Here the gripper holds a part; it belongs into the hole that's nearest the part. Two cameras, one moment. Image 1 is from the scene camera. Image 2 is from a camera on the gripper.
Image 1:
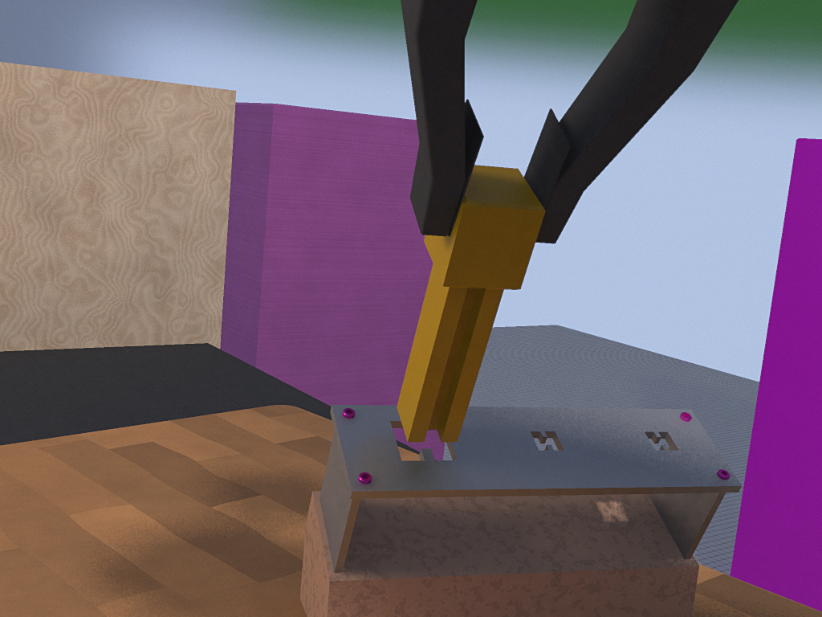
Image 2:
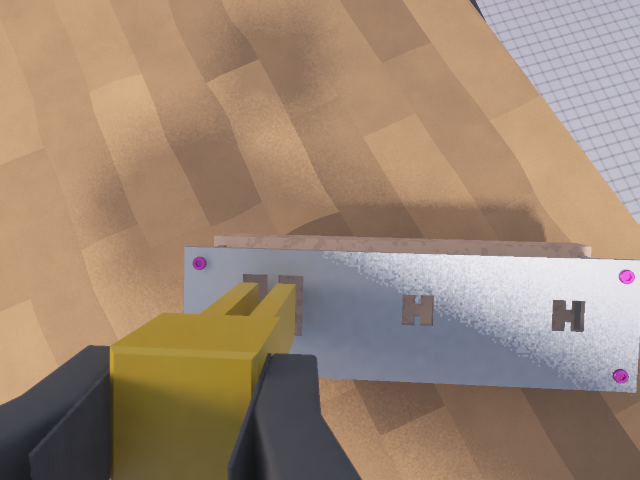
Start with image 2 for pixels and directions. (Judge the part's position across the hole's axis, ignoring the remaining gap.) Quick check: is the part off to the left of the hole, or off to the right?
It's off to the left.

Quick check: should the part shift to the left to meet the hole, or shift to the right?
It should shift to the right.
